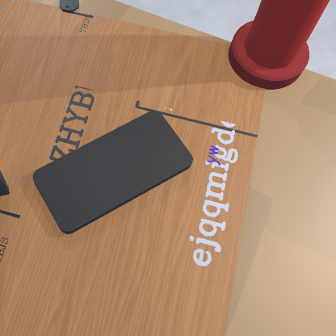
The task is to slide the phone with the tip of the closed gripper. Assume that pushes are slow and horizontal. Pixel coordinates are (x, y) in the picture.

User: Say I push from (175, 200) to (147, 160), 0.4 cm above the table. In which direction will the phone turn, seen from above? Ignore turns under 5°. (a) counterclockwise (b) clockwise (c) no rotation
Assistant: a
